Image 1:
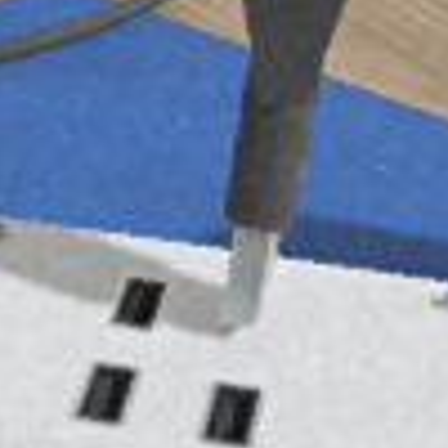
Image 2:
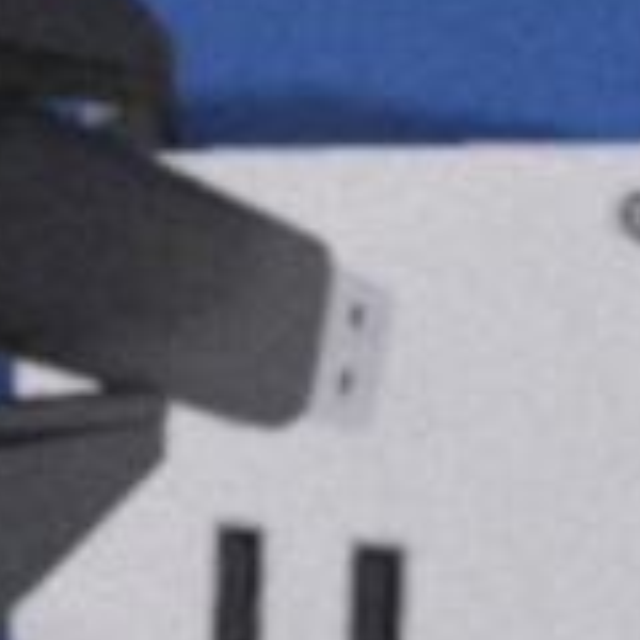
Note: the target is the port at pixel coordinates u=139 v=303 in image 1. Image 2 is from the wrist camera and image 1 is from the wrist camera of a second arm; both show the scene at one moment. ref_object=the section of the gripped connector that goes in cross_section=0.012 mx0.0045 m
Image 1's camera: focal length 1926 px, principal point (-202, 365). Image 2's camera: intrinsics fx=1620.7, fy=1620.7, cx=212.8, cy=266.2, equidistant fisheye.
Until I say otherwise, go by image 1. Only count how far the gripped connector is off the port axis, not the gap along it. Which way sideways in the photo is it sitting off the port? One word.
right
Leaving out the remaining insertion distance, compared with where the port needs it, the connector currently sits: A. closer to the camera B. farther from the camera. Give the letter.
A
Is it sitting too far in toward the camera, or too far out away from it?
Too far in toward the camera
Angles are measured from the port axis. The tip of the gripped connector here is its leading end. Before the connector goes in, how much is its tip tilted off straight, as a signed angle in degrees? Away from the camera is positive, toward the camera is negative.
-12.0°
